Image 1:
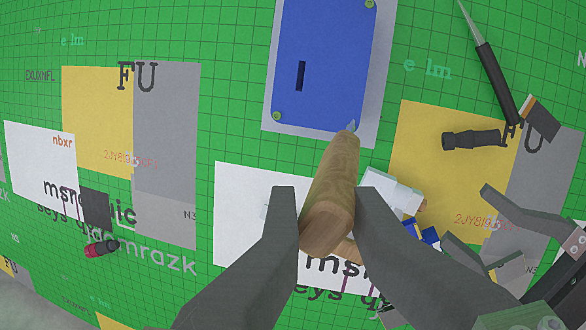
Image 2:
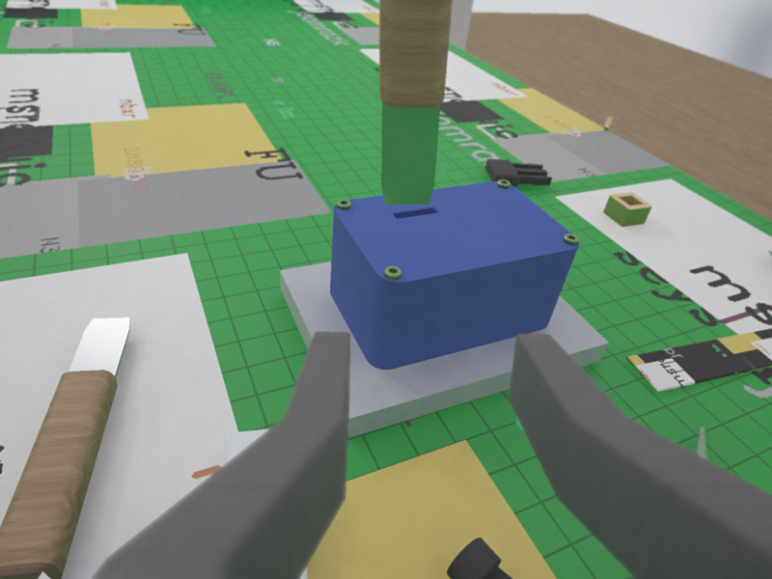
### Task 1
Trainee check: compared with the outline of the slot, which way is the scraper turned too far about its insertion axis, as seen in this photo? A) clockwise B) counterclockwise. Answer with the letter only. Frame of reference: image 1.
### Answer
A
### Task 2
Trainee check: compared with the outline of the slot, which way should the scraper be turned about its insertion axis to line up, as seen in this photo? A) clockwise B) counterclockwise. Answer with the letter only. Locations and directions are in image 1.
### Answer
B
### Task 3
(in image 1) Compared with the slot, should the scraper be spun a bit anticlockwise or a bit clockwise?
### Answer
anticlockwise
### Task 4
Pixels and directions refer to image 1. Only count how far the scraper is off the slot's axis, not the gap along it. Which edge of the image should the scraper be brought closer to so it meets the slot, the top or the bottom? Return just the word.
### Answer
top
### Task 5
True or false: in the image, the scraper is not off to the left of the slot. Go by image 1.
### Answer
True
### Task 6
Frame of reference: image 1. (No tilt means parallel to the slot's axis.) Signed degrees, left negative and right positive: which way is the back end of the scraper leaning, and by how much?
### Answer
-2°
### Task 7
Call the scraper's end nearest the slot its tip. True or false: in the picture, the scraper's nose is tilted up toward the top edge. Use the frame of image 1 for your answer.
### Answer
True
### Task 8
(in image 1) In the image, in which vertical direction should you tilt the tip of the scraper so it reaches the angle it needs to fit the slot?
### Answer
Down
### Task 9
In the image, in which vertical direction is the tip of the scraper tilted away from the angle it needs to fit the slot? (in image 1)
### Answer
Up
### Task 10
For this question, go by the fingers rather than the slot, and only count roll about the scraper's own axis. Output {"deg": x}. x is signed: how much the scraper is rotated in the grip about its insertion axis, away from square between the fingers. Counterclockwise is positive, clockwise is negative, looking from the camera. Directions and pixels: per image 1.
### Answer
{"deg": -30}
